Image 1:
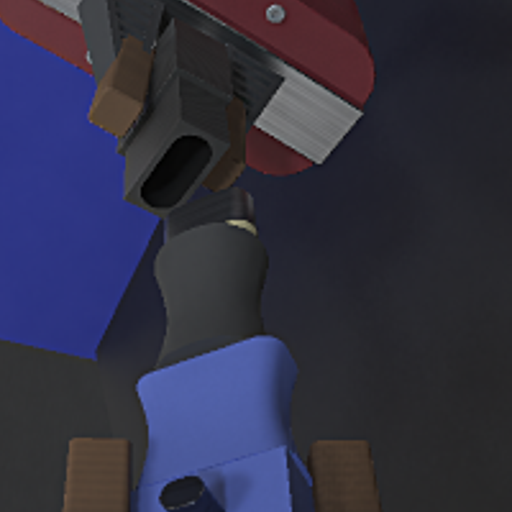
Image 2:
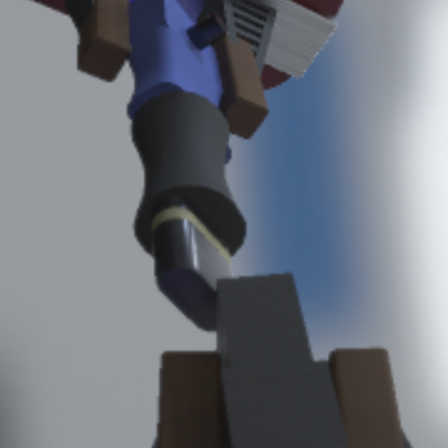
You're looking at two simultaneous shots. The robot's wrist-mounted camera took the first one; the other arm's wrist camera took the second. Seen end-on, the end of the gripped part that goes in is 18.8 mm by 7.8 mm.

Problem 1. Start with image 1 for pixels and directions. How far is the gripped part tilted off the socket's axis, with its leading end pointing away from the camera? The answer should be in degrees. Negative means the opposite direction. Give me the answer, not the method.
1
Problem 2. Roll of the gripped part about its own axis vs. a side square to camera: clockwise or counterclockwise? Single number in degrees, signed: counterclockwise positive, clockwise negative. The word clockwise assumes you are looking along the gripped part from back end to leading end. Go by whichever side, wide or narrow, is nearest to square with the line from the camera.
22
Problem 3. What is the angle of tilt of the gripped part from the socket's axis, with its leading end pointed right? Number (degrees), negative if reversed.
1
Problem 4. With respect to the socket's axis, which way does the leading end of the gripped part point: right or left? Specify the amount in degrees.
right, 1°
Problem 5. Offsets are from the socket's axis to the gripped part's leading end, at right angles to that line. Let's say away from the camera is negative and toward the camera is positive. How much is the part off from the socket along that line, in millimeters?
-5.2 mm
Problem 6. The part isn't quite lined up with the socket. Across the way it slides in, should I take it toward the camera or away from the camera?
toward
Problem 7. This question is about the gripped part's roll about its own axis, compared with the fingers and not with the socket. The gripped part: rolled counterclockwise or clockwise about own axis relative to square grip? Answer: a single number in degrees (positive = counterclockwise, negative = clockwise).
27
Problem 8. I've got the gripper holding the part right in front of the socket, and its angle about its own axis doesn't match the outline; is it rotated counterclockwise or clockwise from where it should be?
It's rotated 32° clockwise from where it should be.
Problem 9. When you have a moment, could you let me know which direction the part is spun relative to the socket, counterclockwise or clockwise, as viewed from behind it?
Clockwise
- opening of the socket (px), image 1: (175, 173)
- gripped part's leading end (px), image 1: (208, 211)
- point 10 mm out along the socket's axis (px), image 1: (176, 201)
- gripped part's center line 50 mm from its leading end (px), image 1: (217, 396)
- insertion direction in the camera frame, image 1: [0.02, -0.63, 0.77]
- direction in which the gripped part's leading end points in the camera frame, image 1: [0.03, -0.62, 0.78]
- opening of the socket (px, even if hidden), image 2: (252, 324)
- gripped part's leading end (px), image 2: (198, 301)
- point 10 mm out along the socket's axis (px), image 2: (243, 280)
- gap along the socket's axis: 6.7 mm
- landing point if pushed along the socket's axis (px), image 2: (202, 331)
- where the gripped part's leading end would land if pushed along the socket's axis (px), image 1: (207, 192)
